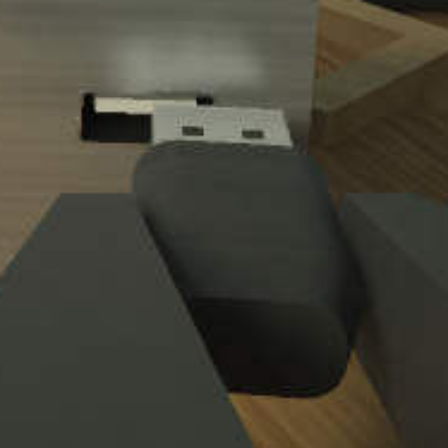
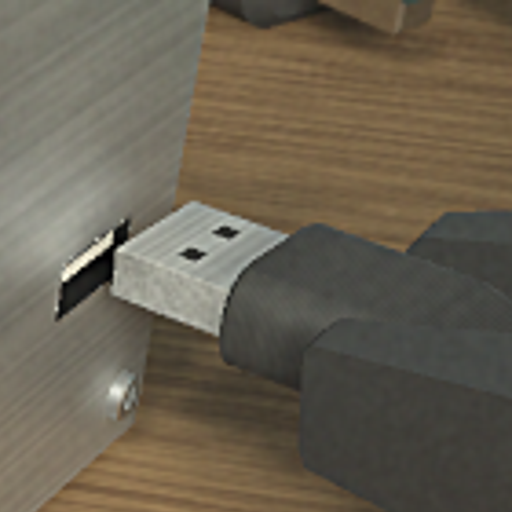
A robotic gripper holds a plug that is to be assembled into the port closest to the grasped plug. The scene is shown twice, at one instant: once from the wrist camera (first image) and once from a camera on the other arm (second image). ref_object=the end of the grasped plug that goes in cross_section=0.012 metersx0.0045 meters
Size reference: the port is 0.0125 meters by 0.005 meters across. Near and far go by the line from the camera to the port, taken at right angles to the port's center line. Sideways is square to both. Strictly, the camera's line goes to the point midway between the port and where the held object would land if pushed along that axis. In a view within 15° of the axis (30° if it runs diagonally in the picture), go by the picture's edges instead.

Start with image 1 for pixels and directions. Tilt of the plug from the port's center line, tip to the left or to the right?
Right
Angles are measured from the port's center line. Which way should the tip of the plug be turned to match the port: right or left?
Left
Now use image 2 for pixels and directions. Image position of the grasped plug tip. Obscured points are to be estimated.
(150,246)
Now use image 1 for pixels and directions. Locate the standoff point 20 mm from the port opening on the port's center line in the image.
(184,232)
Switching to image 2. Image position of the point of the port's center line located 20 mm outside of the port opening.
(306,339)
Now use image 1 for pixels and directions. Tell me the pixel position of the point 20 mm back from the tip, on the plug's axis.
(236,240)
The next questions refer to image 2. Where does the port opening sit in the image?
(93,269)
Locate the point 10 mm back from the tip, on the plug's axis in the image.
(248,283)
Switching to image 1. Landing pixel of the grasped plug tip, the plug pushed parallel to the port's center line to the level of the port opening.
(212,117)
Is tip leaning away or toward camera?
away
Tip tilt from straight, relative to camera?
3° away from the camera.
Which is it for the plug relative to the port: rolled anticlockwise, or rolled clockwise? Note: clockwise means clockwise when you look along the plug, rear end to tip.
Anticlockwise
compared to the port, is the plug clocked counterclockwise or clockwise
counterclockwise
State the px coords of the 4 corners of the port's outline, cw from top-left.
(82,92), (213,96), (210,145), (80,141)
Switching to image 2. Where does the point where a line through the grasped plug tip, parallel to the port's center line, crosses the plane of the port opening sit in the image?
(126,239)
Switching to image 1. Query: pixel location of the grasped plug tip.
(217,128)
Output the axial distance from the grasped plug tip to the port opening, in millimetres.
2.3
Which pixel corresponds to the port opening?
(146,119)
